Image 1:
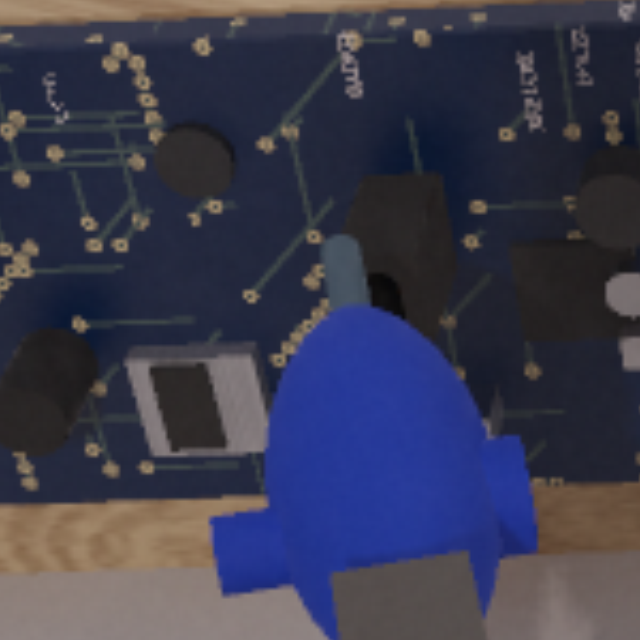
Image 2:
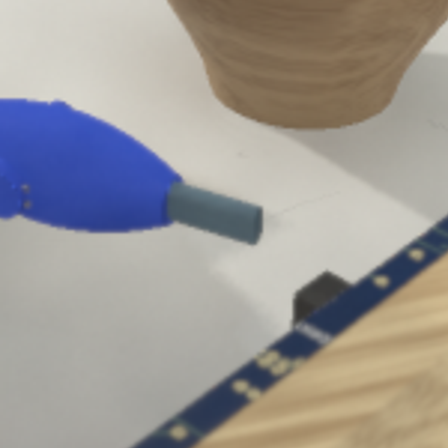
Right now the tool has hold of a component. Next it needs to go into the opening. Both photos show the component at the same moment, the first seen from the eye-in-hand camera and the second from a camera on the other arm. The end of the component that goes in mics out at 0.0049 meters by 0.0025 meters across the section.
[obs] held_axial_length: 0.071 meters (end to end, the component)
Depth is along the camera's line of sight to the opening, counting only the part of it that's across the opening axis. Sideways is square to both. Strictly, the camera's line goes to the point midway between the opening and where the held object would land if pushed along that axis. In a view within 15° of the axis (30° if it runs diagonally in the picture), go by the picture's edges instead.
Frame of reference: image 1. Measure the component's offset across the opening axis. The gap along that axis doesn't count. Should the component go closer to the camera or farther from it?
Farther

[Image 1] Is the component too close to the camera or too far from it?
Too close

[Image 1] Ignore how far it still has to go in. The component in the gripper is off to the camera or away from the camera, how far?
To the camera, 7 mm.

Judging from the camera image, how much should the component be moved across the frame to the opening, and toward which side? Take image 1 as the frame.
3 mm toward the right

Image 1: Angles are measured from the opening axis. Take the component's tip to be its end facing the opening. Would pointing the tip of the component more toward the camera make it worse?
No

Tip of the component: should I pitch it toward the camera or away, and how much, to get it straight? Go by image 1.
Toward, 7°

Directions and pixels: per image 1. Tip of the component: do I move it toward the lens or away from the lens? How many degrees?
Toward the lens, 7°

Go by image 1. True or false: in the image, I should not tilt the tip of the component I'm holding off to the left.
True

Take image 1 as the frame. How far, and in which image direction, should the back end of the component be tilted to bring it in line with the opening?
14° to the left

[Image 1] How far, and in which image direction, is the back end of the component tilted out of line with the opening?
14° to the right
